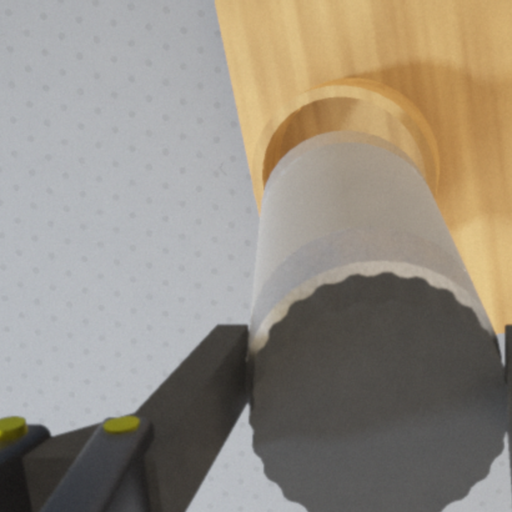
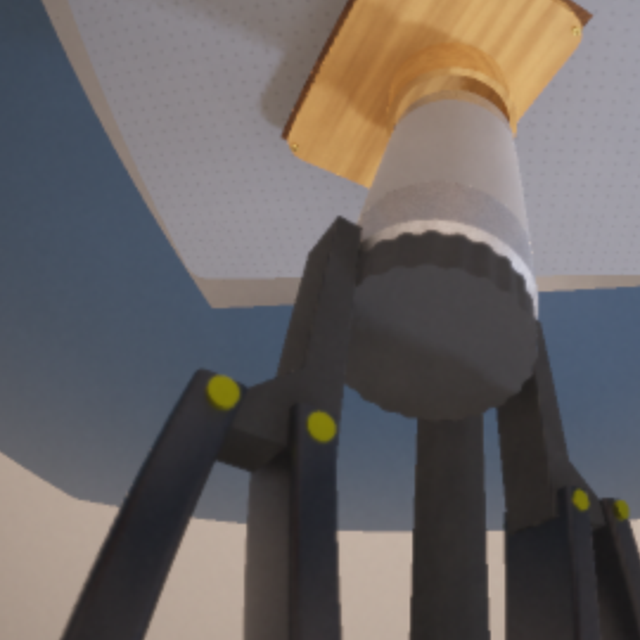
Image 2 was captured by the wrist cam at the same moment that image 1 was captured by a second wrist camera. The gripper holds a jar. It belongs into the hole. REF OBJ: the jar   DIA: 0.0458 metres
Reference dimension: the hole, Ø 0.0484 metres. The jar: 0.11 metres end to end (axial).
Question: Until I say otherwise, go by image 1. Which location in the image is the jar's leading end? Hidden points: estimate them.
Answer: (347, 212)

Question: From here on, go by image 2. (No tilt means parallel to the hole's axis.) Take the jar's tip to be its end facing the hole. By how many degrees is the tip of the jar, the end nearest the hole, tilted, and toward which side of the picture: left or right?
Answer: 4° to the right

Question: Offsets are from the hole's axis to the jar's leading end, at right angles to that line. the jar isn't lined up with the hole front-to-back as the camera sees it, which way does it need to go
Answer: back, away from the camera

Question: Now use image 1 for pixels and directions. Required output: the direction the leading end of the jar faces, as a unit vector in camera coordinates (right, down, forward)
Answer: [-0.18, -0.43, 0.88]

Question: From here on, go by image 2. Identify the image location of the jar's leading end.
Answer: (453, 146)

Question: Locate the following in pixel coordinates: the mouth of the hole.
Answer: (452, 126)

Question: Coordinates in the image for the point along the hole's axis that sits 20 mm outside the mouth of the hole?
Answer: (454, 152)

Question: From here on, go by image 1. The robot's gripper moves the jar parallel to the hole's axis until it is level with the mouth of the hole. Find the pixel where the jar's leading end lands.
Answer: (358, 194)

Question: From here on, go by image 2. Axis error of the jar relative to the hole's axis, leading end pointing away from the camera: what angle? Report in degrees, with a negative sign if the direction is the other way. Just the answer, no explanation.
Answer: 11

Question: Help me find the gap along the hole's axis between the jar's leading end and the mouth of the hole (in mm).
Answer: 24.5 mm

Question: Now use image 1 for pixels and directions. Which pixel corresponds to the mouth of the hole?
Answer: (344, 180)

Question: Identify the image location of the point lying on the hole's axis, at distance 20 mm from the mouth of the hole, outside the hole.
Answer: (334, 194)

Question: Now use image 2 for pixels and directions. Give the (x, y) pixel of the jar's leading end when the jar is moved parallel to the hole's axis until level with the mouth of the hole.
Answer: (450, 115)

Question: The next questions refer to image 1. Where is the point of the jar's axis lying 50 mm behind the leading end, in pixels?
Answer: (359, 282)

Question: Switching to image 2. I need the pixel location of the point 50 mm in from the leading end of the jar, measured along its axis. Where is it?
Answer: (446, 209)

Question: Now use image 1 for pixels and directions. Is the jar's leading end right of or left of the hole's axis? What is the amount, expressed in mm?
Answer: right, 4.0 mm

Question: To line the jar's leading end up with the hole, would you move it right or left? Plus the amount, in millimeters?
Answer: left, 4.0 mm

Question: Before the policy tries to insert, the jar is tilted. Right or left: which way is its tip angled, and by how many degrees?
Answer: Left, 10 degrees

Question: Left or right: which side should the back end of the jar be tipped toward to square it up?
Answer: Left
